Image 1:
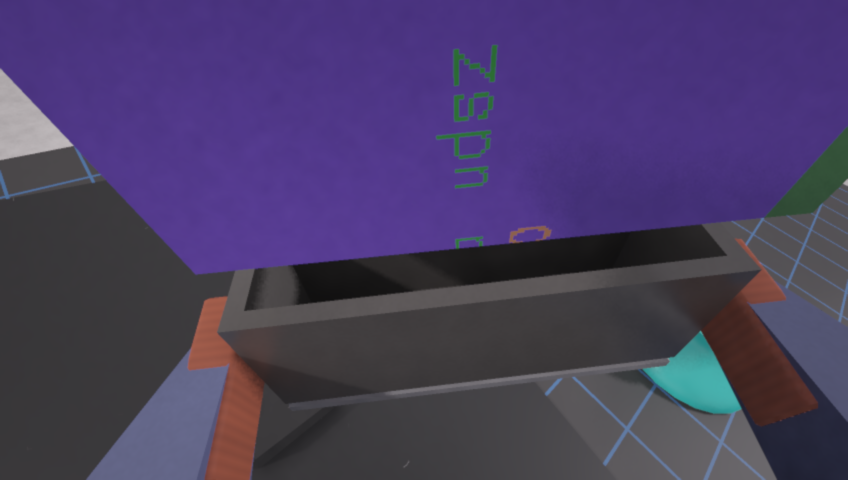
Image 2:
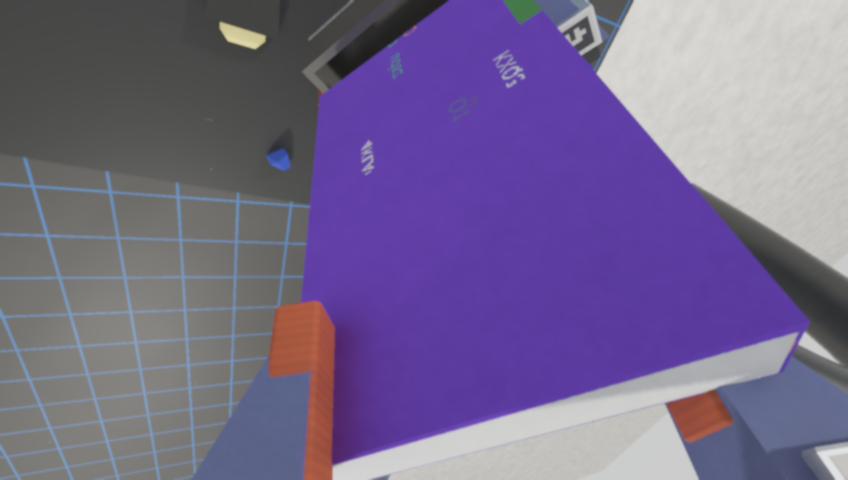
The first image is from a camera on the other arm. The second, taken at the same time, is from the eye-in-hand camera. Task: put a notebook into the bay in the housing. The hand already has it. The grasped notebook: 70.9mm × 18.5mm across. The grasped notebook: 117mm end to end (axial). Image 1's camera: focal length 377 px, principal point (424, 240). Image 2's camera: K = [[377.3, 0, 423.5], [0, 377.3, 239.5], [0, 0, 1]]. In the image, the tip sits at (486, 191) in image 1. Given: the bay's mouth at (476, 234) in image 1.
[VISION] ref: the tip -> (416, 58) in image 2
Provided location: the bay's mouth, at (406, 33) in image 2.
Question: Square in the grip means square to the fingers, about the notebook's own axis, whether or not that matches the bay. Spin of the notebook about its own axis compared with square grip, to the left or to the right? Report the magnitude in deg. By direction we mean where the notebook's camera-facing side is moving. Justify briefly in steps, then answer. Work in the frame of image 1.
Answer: Across its tip, its midline runs from (219, 218) to (758, 164)
Square in the fingers, that would run from (275, 138) to (821, 274)
So it's rolled about 29° to the right
So: 29° right

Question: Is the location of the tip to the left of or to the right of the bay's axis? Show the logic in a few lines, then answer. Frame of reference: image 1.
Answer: Tip at (486, 191), bay at (476, 234)
Gap along the axis ≈ 12.9 mm
Pushed straight in, it lands at (481, 254)
Its miss has a component of 6.1 px to the right
Scale that way ≈ 6.3 px/mm
Offset = 6.1 / 6.3 = 1.0 mm
So: right

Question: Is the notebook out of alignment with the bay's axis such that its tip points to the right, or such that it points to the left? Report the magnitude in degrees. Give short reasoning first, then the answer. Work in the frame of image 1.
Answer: Tip at (486, 191)
10 mm back along its center line: (491, 125)
If it were straight, that would be at (492, 123)
The difference has a component of 0.8 px to the left
At about 9.11 px/mm, that's 0.8 / 9.11 = 0.1 mm
Its back end leans asin(0.1 / 10) = 1° that way, so its tip points to the right
So: 1° right

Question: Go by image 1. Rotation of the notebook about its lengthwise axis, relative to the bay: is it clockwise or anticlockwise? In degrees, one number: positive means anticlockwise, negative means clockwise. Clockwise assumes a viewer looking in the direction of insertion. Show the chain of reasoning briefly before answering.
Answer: Across its tip, its midline runs from (219, 218) to (758, 164)
Matched to the bay, that would run from (217, 224) to (752, 158)
So it's rolled about 2° clockwise
So: -2

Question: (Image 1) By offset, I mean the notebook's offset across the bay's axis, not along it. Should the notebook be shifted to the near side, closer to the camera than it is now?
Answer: No

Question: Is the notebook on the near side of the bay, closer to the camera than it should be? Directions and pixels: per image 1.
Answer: Yes

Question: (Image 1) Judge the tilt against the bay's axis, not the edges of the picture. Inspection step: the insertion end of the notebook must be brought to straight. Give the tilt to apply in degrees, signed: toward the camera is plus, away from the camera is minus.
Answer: 2°

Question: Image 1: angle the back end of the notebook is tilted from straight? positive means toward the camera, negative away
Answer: +2°
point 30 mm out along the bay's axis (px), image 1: (489, 41)
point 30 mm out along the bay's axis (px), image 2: (415, 70)
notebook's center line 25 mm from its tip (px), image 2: (426, 97)
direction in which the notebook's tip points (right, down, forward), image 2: [-0.13, -0.76, 0.63]
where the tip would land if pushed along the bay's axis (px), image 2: (413, 43)

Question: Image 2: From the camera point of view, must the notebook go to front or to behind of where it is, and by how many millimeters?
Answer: To front, 3.9 mm

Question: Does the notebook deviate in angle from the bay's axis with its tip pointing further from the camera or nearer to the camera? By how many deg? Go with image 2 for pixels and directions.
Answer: 2° nearer

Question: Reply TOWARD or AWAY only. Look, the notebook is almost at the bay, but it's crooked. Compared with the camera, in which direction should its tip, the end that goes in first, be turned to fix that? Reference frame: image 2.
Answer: AWAY
